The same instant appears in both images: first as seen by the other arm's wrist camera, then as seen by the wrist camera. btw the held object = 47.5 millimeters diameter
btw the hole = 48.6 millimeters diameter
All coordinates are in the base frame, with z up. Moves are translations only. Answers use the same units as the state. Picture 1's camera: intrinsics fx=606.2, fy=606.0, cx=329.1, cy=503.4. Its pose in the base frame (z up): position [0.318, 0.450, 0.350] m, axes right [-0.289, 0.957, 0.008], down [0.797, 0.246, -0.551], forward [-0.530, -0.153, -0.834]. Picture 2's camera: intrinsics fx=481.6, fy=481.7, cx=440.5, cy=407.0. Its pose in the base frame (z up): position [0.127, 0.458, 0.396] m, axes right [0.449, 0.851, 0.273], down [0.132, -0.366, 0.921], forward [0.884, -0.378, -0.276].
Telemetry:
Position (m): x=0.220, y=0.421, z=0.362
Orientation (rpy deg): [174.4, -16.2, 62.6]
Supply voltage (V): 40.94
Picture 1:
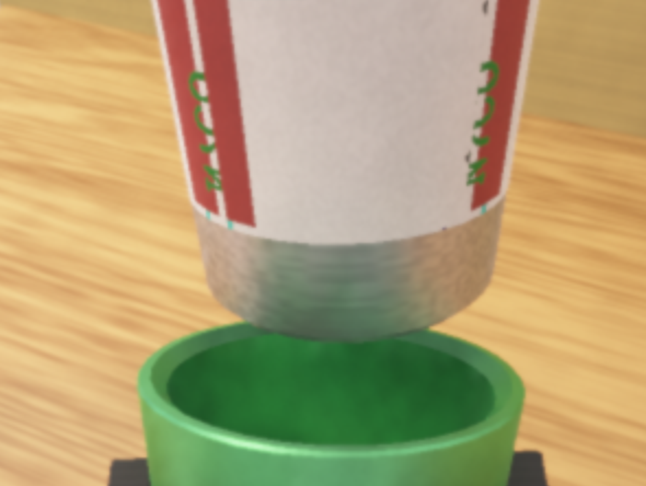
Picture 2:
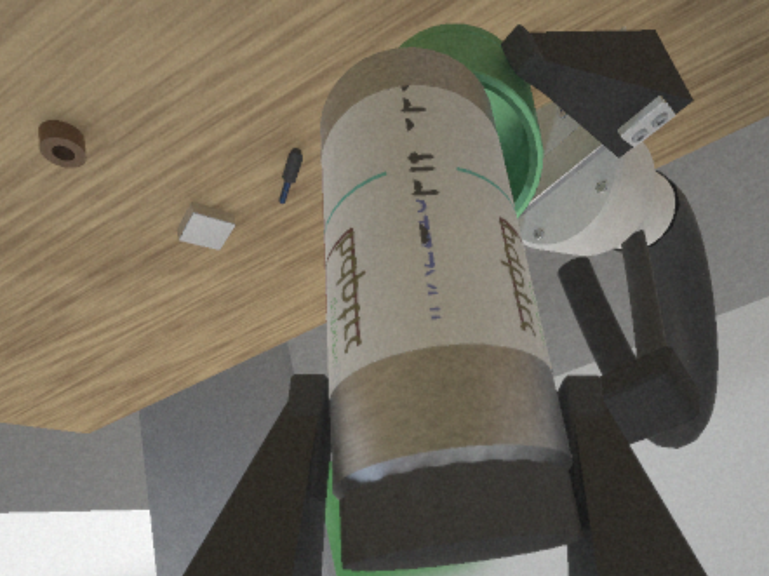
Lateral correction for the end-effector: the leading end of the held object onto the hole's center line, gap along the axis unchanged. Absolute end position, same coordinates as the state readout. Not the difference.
x=0.238, y=0.424, z=0.370
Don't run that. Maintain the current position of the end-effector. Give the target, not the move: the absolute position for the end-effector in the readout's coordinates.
x=0.220, y=0.421, z=0.362
